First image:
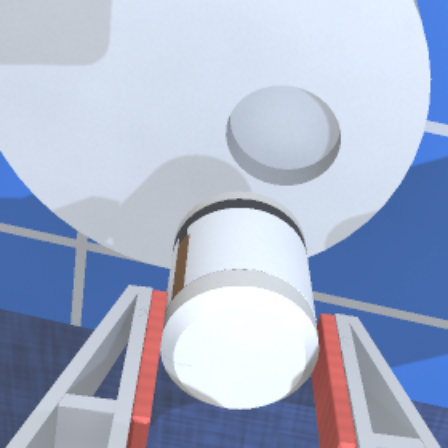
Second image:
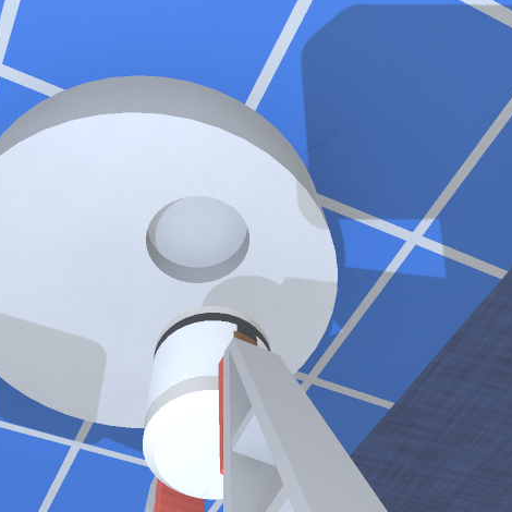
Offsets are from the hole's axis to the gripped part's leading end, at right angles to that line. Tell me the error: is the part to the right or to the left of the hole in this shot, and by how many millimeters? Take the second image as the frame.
To the right, 2.4 millimeters
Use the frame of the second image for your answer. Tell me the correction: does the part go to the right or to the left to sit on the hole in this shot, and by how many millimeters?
To the left, 2.4 millimeters
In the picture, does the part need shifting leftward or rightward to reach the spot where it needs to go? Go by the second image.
It needs shifting leftward.
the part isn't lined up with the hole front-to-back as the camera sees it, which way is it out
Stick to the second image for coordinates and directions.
back, away from the camera
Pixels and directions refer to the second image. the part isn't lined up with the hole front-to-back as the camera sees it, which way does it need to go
forward, toward the camera
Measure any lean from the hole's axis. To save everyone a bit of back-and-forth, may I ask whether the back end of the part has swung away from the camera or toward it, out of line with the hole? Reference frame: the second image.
Toward
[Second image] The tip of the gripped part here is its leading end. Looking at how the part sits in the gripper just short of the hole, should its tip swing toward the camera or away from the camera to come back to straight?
Its tip should swing 8° toward the camera.
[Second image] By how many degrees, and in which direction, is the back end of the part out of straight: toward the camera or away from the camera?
8°, toward the camera
